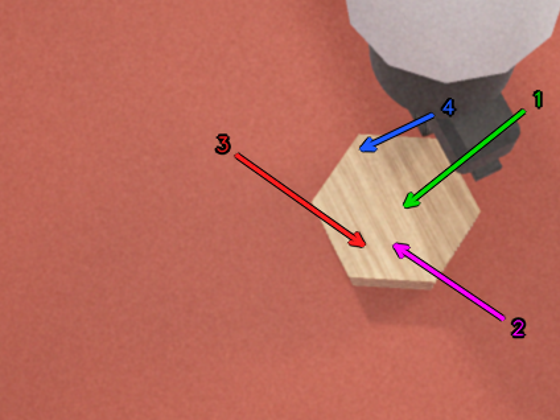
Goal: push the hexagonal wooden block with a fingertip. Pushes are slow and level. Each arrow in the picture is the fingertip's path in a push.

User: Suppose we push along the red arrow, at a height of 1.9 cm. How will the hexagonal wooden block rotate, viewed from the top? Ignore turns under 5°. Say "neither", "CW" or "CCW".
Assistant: CCW

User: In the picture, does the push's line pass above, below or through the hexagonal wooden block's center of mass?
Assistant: Below it

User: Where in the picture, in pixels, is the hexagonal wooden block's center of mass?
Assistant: (395, 214)

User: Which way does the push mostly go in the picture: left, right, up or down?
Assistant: right
